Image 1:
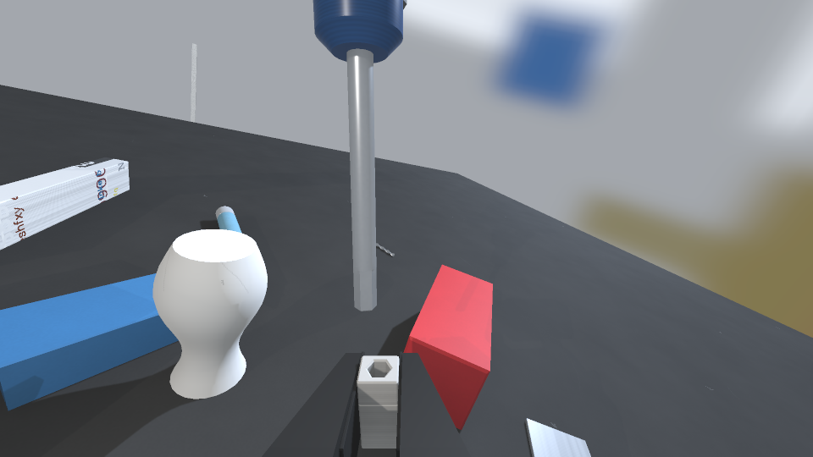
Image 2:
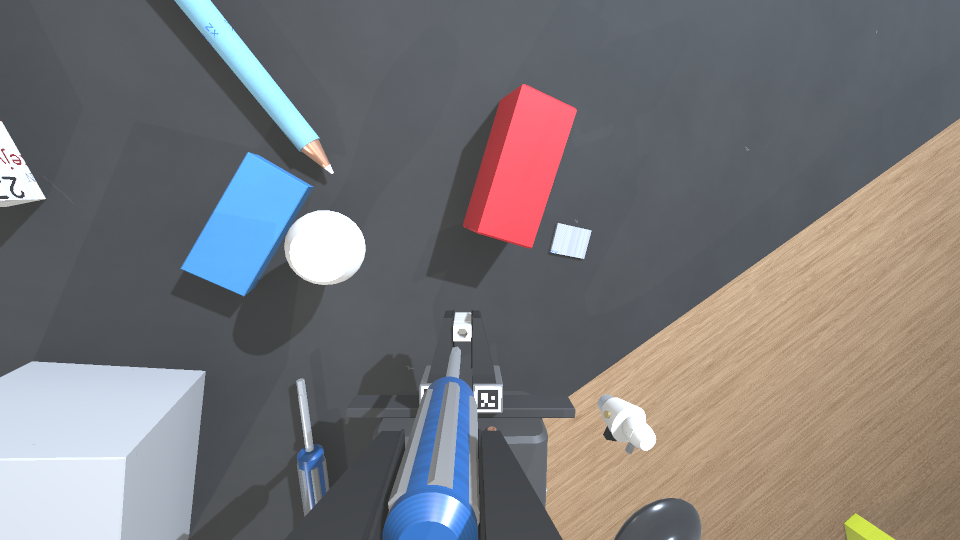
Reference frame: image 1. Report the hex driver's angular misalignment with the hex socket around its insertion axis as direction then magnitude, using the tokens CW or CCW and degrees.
CCW 12

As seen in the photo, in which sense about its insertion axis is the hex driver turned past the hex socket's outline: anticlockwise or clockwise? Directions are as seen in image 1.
anticlockwise

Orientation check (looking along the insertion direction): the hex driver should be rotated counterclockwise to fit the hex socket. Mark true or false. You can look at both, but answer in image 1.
False

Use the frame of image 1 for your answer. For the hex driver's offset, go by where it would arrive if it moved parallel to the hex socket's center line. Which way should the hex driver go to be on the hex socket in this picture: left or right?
right

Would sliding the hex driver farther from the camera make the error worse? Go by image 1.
No

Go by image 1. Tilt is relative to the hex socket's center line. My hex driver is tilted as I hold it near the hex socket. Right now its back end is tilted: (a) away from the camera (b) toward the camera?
a
